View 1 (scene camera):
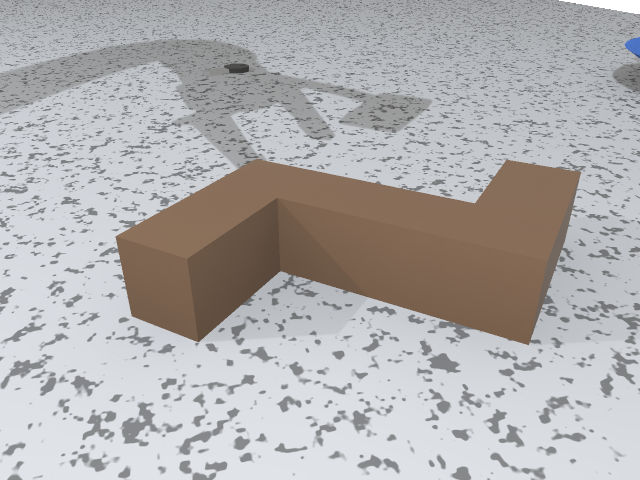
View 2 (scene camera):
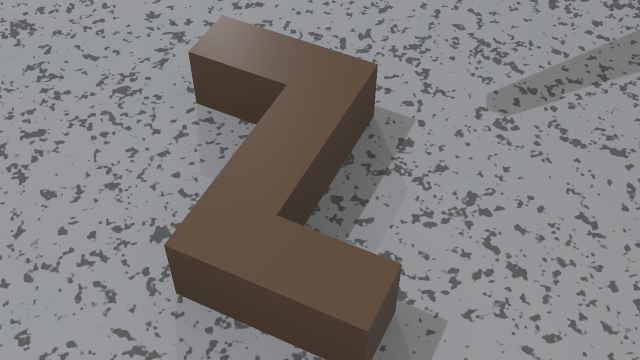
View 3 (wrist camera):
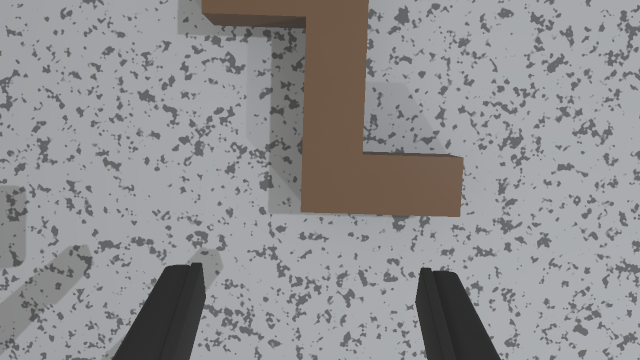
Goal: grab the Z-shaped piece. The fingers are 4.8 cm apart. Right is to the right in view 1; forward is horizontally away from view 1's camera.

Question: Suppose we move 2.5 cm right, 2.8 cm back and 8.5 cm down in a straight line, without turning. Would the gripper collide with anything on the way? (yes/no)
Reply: no
